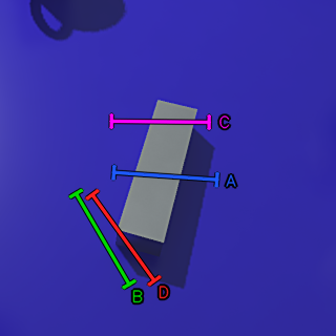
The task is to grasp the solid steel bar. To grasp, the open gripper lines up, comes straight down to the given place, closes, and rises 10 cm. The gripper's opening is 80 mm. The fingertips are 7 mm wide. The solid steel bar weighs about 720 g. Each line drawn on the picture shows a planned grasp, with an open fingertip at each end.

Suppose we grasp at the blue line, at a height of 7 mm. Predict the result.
It's held firmly, and lifts cleanly.
